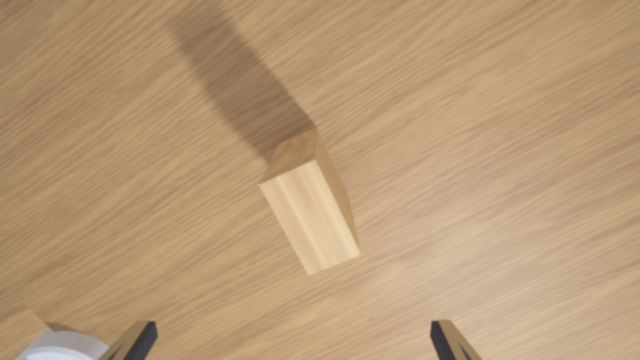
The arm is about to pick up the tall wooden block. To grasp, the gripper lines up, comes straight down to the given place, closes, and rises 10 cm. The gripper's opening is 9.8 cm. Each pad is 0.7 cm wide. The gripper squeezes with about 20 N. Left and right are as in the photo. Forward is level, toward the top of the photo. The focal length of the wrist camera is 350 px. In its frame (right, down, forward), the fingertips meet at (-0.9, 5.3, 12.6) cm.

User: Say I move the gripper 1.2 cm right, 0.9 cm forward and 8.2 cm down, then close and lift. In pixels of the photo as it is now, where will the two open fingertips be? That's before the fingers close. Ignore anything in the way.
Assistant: (239, 212) and (410, 212)

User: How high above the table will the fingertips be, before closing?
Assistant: 5.8 cm

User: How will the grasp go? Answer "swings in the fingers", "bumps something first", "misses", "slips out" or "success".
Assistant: success

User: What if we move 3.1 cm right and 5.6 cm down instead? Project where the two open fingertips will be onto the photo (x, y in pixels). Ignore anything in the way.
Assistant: (267, 249) and (459, 249)

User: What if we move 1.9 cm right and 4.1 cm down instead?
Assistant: (236, 265) and (444, 264)

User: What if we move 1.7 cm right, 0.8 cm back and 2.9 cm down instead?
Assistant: (227, 295) and (447, 295)
